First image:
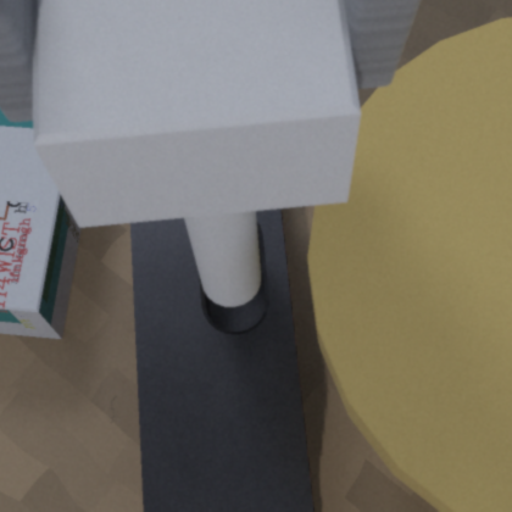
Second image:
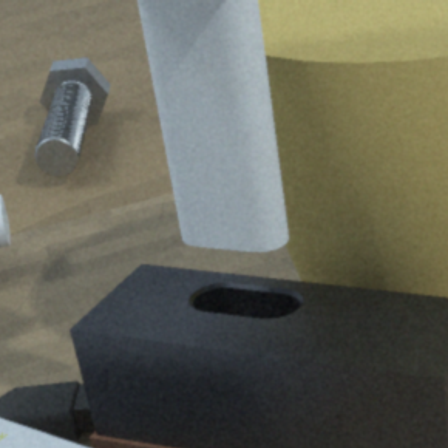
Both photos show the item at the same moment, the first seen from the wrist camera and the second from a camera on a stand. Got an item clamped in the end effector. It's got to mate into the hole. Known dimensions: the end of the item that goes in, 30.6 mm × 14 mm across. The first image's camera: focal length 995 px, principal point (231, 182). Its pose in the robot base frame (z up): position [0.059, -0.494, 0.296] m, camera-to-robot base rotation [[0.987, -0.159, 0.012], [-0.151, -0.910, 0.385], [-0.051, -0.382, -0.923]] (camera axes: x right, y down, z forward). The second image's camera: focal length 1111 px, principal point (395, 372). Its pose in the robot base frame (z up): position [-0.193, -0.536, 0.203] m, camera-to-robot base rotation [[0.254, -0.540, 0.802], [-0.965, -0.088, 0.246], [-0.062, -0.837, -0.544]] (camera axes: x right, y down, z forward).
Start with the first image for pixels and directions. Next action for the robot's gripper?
It's lined up and straight, so guide it straight in.
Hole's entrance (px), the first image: (232, 269)
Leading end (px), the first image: (228, 244)
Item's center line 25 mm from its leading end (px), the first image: (222, 206)
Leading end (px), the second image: (235, 237)
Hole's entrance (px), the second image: (245, 300)
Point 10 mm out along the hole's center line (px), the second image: (240, 268)
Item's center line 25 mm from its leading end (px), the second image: (221, 151)
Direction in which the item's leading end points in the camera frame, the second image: [0.07, 0.84, 0.54]
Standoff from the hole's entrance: 19.5 mm
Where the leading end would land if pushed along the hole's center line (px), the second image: (245, 300)
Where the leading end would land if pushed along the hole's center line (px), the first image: (232, 269)
